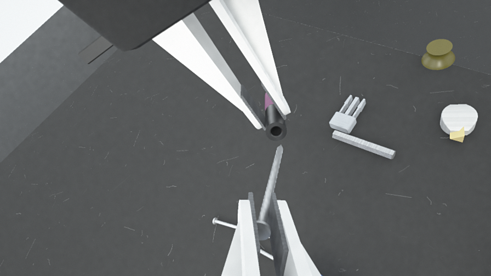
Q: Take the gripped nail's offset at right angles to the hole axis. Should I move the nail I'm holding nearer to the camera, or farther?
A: I should move it nearer.

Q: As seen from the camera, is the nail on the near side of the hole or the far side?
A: far

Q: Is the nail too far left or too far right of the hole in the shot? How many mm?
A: Right, 1.7 mm

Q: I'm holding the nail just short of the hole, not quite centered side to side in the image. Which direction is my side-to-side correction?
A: Leftward.

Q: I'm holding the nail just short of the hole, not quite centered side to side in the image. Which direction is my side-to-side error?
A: Rightward.

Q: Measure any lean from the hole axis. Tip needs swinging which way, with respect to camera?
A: Toward the camera.

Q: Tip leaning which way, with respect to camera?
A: Away from the camera.

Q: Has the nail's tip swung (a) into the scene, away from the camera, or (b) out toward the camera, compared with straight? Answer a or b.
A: a

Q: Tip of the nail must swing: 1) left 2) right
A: 1

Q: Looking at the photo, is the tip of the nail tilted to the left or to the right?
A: To the right.
